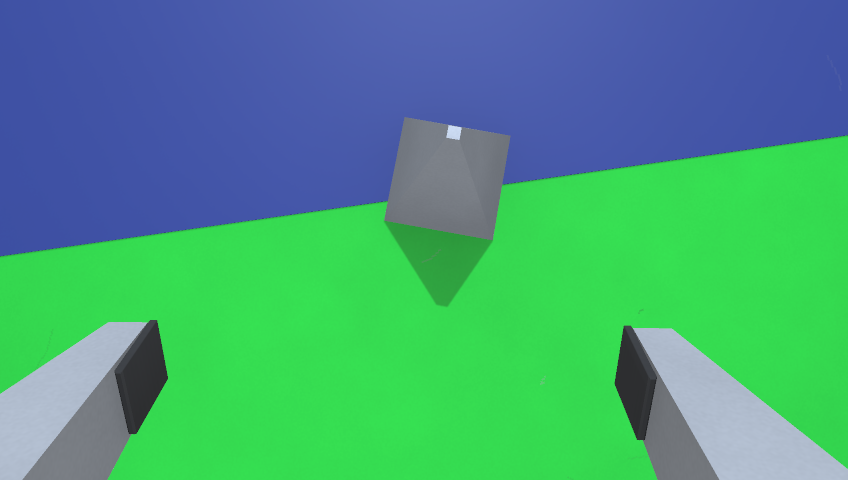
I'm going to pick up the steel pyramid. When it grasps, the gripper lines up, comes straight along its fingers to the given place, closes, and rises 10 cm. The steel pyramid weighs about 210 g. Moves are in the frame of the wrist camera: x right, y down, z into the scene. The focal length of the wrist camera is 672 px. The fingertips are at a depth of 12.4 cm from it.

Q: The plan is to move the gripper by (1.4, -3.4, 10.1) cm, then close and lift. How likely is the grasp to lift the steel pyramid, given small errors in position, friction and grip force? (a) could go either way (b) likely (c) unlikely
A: a

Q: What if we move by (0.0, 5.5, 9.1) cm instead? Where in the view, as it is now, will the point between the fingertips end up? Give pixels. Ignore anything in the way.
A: (404, 477)

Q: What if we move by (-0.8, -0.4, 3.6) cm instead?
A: (366, 310)

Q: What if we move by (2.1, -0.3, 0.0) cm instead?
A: (505, 334)

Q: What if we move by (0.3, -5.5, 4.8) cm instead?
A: (412, 105)

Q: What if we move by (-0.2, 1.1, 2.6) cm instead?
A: (388, 380)

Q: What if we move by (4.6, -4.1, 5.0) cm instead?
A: (577, 160)

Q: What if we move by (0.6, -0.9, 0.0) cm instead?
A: (421, 303)

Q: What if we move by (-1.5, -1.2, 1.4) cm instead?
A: (319, 283)
